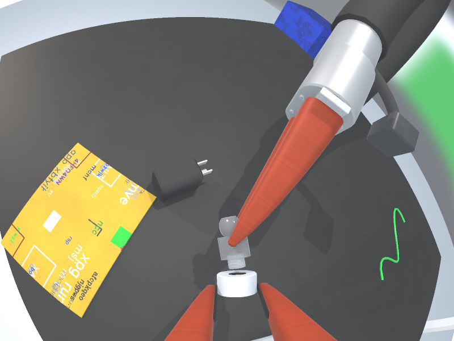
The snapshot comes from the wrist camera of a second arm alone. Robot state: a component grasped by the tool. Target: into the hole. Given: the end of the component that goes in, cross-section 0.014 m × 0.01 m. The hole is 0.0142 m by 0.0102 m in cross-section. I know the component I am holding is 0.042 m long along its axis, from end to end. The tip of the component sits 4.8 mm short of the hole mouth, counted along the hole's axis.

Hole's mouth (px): (237, 273)
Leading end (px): (237, 267)
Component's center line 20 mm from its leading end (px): (233, 243)
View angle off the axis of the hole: 79.5°
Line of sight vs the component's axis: 80.7°
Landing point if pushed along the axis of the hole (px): (237, 273)
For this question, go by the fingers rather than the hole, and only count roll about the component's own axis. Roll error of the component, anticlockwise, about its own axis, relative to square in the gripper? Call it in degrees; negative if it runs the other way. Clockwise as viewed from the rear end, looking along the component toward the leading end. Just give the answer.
-22.9
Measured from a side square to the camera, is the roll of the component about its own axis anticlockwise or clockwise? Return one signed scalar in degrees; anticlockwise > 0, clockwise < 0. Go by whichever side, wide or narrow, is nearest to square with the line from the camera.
-26.1
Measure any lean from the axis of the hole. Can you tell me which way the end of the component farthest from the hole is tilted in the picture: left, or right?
Left
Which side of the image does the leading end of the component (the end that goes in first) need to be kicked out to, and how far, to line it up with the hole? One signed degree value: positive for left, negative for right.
8.1°
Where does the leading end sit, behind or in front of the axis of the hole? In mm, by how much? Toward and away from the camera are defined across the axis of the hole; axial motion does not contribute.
Hard to tell from this view: probably between 10.0 mm in front and 8.0 mm behind. A closer look or another angle would help.
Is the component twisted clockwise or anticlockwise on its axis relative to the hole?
Clockwise
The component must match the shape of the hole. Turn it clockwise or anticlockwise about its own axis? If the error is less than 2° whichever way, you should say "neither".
Anticlockwise
